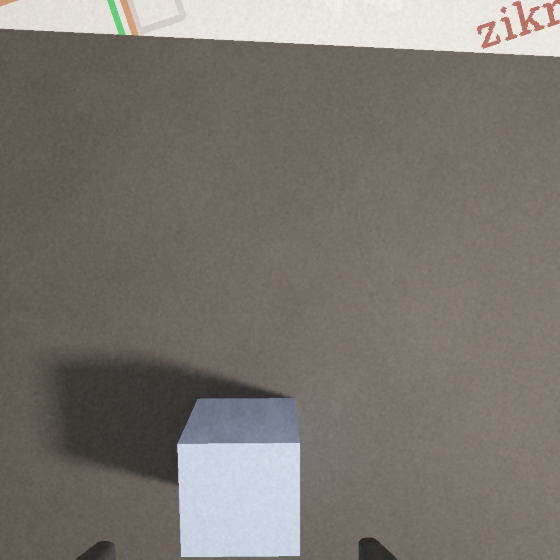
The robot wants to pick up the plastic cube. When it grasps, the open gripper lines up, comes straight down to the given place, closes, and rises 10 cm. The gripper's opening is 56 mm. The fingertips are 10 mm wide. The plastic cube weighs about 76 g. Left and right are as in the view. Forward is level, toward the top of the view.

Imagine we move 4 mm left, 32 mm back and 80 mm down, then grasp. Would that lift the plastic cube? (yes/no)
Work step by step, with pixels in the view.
Open fingertips: [176, 492] and [314, 490]
Their height above the table: 24 mm
Way in: clear.
The fingers overlap it by 19 mm from their tips.
Width at the pads: 43 mm
Once gripped, the pads press on it head-on.
Weight: about 76 g
Center of mass: [243, 469], 8 mm horizontally from the middle of where it's gripped
The pads can hold that.
Answer: yes

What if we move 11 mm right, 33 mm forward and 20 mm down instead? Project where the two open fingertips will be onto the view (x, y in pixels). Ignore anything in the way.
[179, 390] and [391, 387]

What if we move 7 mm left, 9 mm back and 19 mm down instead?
[113, 539] and [318, 537]

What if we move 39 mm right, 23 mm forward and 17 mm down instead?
[284, 432] and [499, 429]
